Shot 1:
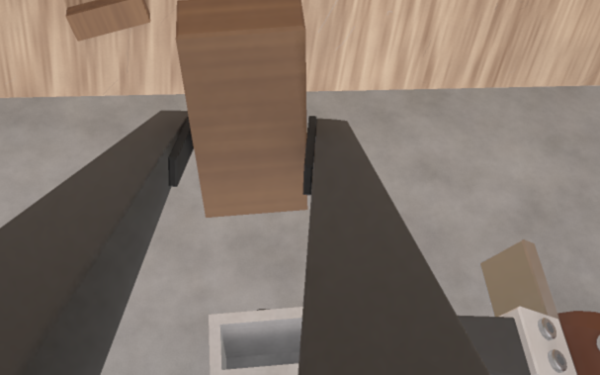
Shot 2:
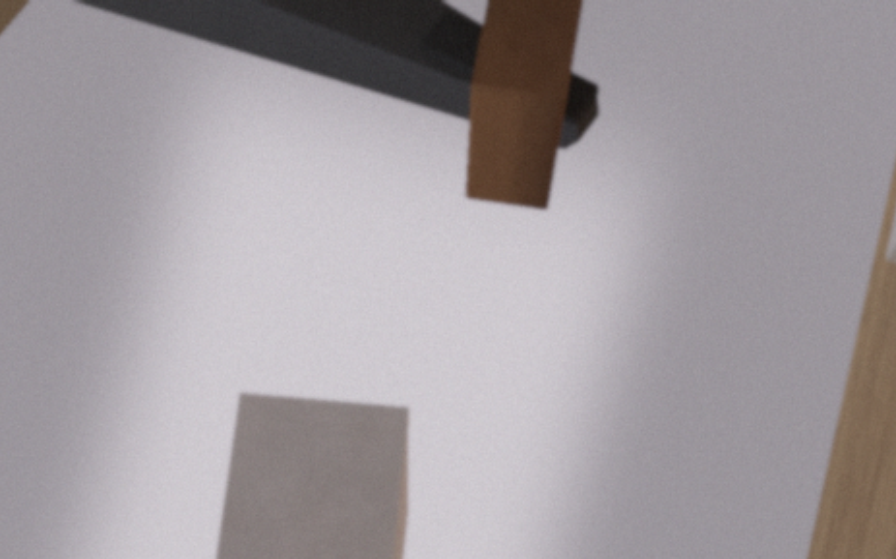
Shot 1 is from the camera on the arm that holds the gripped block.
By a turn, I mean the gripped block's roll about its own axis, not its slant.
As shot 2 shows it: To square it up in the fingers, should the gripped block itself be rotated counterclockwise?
Yes

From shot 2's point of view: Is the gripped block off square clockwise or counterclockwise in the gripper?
Clockwise

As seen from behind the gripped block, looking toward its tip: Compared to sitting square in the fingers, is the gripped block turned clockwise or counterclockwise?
Counterclockwise
